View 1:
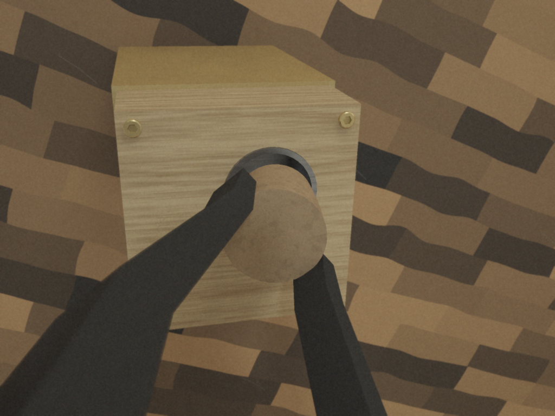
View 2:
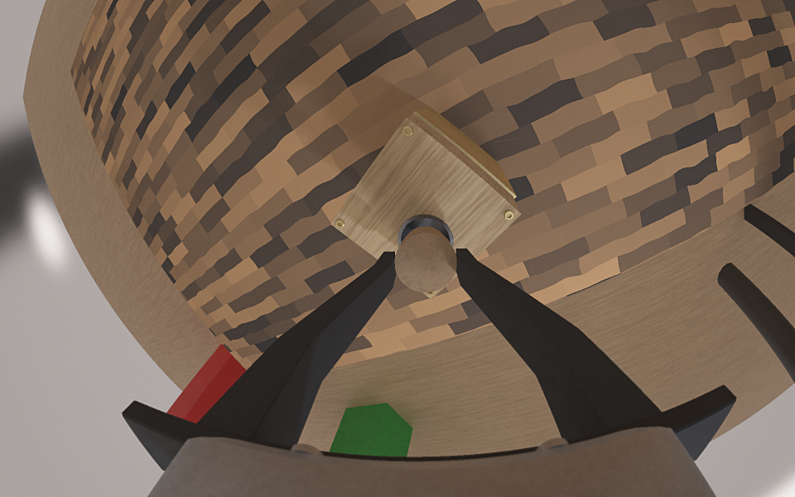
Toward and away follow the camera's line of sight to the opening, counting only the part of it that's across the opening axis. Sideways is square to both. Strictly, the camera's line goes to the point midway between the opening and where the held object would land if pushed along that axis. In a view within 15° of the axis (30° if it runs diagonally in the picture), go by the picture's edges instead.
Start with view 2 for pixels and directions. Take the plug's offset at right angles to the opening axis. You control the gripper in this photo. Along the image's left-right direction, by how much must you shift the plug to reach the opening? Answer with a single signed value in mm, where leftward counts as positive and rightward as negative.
+1.1 mm

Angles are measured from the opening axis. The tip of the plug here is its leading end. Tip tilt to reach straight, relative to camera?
13° toward the camera.

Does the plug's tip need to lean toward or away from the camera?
It needs to lean toward the camera.

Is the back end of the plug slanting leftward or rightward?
It slants rightward.
